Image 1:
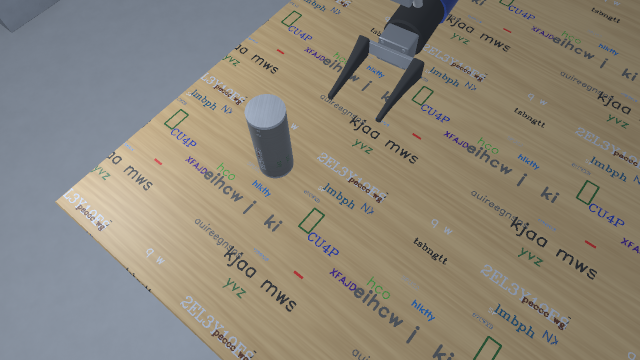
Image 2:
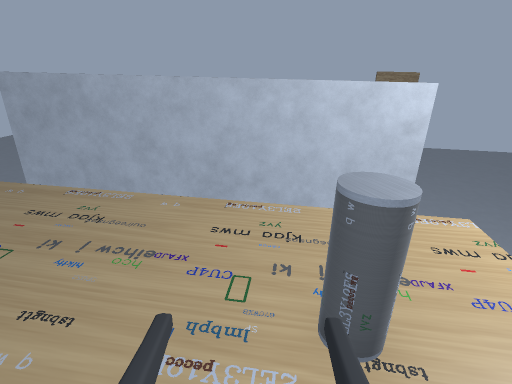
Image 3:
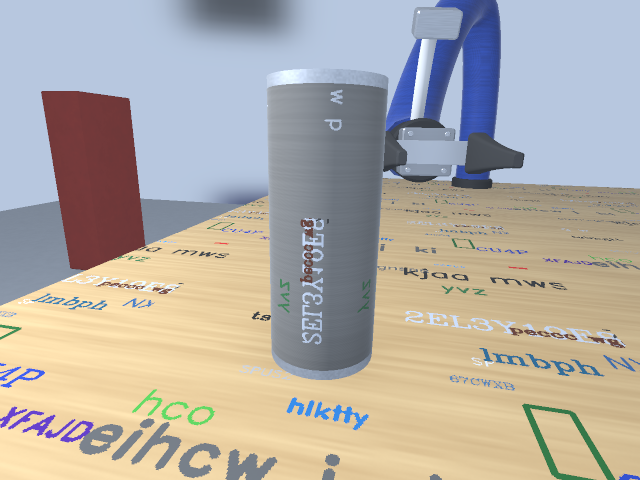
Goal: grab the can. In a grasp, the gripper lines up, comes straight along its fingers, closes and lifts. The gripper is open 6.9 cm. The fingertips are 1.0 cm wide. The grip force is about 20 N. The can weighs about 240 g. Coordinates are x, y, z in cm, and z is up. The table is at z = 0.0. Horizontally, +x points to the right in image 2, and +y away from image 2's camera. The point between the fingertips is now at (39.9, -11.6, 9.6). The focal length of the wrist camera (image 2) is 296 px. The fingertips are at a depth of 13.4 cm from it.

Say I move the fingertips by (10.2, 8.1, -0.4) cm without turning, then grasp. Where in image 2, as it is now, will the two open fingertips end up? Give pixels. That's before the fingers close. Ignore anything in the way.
(345, 238) and (442, 240)

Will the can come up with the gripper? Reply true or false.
false

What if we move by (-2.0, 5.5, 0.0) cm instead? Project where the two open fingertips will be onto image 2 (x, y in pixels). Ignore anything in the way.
(163, 251) and (274, 254)
